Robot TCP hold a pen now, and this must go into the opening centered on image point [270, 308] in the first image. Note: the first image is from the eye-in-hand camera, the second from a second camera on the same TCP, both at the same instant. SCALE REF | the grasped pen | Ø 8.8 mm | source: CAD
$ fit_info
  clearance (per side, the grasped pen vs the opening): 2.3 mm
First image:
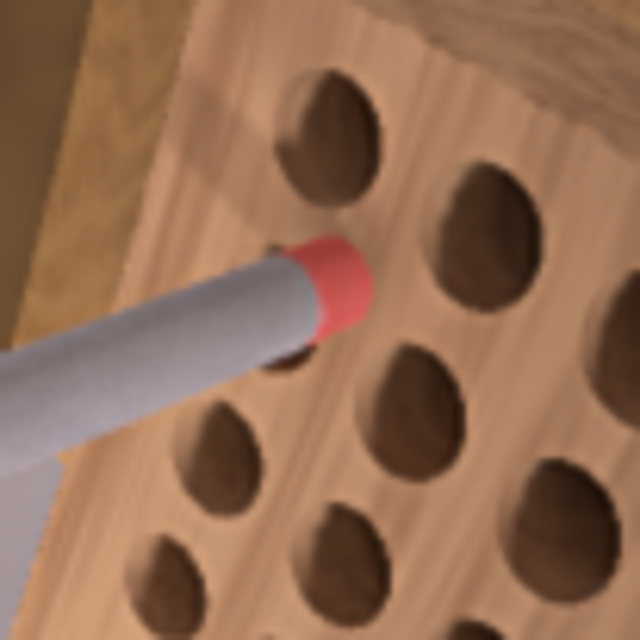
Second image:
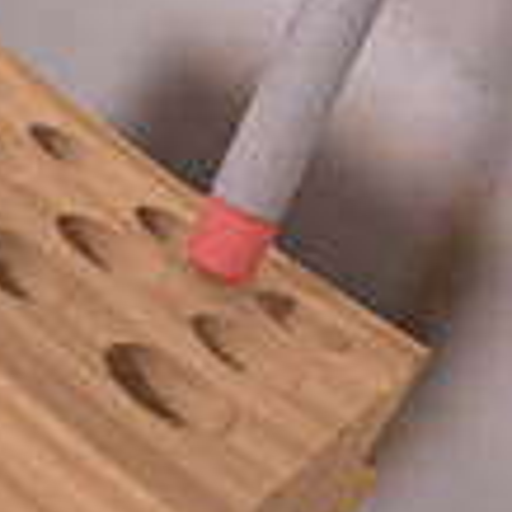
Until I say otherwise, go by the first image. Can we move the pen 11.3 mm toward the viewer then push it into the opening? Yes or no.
No. That move goes the wrong way. Swing the pen's tail end 4° toward the top of the picture and 3° toward the viewer, pivoting on its leading end. Move the pen 11.3 mm away from the viewer. Then guide it straight in.
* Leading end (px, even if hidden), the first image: (342, 278)
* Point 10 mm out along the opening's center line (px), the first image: (207, 327)
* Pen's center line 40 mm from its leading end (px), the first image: (29, 403)
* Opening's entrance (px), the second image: (181, 235)
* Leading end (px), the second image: (216, 270)
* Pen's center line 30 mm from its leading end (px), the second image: (322, 41)
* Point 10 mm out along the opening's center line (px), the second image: (219, 170)
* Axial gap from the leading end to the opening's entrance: 1.6 mm
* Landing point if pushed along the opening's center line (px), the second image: (209, 281)
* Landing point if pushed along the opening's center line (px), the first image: (352, 275)
